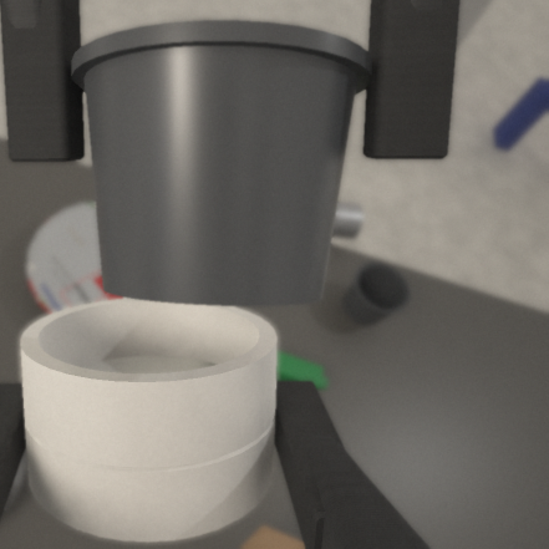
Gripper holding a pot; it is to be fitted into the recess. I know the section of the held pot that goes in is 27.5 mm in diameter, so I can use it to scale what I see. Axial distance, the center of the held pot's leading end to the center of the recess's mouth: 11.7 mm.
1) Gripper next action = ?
Swing the pot's rear end 2 degrees left and 9 degrees closer to the camera, pivoting on its leading end. Move the pot 8.9 mm left and 19.4 mm farther from the camera. Then push it straight in.
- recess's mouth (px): (148, 330)
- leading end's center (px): (210, 291)
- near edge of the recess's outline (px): (143, 373)
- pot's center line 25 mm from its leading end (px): (217, 93)
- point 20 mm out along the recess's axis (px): (146, 209)
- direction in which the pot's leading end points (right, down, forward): [-0.03, 1.00, 0.04]
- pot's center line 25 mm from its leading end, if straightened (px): (211, 88)
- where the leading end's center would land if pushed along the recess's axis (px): (210, 378)
